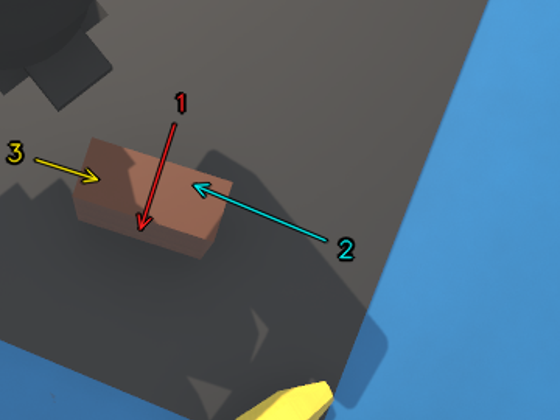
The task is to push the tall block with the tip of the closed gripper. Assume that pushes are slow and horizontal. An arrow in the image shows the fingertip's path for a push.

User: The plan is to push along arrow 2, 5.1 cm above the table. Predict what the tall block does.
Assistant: It slides, and turns counterclockwise by about 15° (seen from above).
